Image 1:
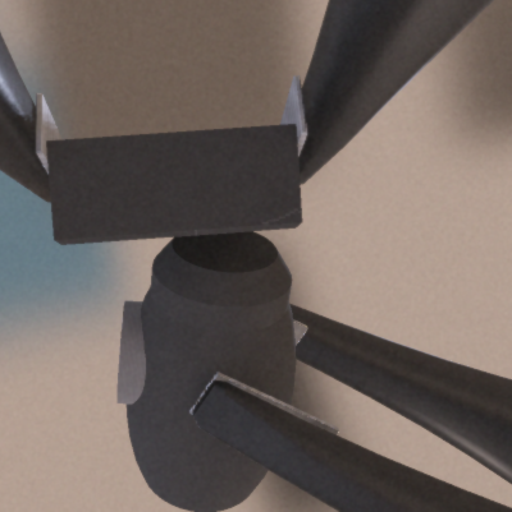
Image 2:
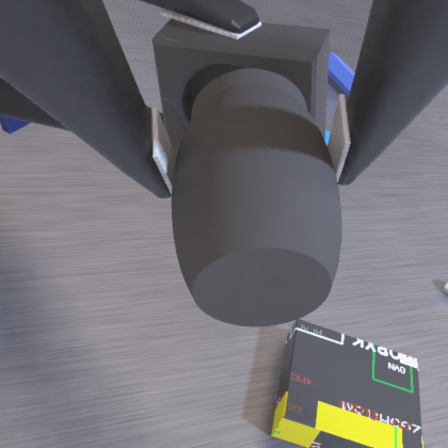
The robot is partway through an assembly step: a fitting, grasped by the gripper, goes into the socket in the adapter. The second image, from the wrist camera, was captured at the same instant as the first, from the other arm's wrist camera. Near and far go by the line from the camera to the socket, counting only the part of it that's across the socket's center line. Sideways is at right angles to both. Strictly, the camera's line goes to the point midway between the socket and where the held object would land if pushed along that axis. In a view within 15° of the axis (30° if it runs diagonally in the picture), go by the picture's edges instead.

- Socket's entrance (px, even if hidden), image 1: [178, 225]
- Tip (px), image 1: [224, 247]
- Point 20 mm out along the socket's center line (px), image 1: [186, 335]
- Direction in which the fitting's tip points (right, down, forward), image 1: [0.09, -0.92, -0.37]
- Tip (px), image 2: [248, 102]
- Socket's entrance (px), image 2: [231, 117]
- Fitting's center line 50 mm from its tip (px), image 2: [261, 278]
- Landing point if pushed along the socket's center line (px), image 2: [255, 91]
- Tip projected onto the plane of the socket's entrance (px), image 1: [222, 218]
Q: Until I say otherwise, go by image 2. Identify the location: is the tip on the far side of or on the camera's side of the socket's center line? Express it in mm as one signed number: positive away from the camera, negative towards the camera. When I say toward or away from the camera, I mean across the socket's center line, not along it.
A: -10
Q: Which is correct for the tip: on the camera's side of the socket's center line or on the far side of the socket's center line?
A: Camera's side
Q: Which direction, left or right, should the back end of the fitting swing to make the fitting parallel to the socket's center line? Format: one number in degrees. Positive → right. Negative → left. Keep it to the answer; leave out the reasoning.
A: -21
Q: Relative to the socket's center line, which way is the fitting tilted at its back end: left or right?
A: Right
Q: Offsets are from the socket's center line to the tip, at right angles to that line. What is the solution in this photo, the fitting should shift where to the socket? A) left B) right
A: A
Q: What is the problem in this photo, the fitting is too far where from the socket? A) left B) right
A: B
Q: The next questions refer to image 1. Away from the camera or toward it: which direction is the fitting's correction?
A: Toward the camera.
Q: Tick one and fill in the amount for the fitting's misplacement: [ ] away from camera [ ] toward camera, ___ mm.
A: Away from camera, 7 mm
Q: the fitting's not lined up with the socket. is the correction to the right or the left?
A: to the left
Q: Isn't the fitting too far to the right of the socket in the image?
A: Yes
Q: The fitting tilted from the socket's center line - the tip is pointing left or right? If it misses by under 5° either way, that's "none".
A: Right
